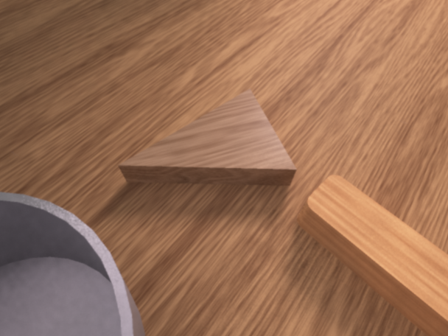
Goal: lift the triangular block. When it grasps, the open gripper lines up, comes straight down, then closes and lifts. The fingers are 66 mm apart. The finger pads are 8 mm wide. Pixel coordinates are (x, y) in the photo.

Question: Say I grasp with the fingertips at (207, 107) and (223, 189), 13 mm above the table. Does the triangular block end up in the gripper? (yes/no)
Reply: yes
